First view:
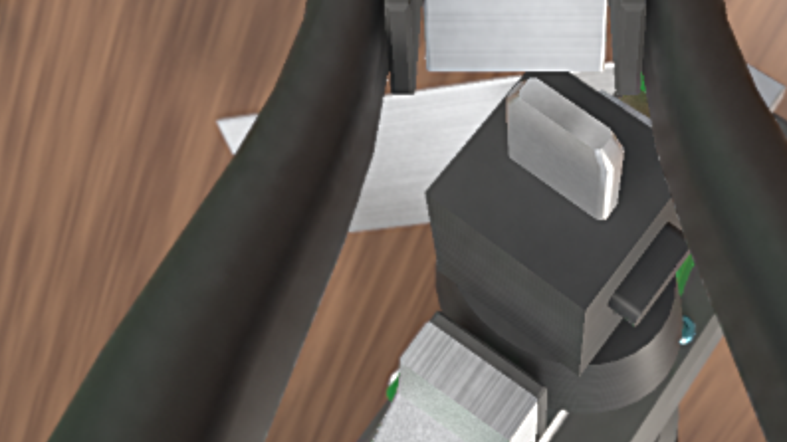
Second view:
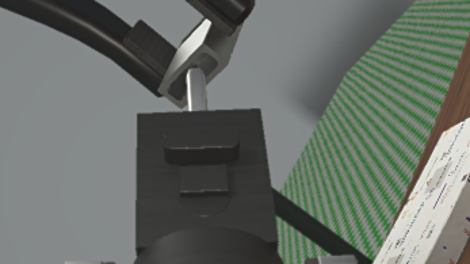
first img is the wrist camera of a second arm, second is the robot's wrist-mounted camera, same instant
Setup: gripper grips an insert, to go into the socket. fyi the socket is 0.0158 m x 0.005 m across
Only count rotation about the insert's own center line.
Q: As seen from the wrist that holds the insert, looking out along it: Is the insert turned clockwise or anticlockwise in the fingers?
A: Anticlockwise
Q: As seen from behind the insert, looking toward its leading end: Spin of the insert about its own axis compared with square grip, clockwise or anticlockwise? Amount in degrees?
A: Anticlockwise, 2°
